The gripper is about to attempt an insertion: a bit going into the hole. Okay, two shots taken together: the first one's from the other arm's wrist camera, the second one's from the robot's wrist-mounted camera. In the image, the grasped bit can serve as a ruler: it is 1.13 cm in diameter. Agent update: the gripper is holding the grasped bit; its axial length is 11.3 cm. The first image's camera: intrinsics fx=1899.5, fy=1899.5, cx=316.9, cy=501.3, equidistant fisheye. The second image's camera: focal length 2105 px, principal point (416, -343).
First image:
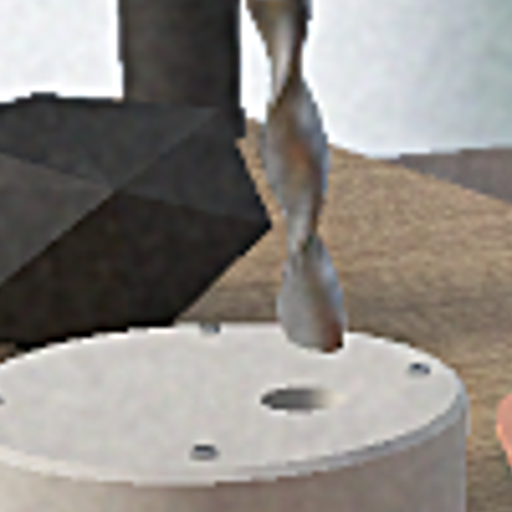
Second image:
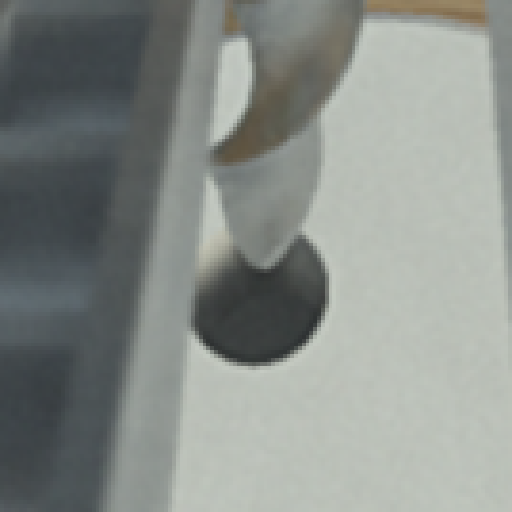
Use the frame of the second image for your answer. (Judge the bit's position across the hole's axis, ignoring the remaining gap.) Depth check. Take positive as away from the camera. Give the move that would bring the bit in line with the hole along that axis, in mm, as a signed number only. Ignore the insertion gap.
-4.2
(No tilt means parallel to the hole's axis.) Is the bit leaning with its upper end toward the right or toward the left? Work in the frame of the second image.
Its upper end is leaning toward the right.
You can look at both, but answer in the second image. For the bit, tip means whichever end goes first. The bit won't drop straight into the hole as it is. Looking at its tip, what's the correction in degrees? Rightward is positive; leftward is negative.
+11.8°
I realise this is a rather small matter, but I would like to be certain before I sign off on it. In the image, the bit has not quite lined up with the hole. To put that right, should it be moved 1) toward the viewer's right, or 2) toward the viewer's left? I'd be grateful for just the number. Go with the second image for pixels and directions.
2
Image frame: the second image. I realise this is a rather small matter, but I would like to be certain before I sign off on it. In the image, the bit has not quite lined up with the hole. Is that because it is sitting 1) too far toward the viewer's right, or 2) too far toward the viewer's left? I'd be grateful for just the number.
1
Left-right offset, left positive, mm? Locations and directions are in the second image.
-1.2 mm
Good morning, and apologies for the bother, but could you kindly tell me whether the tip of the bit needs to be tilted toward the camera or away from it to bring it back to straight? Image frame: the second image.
Away
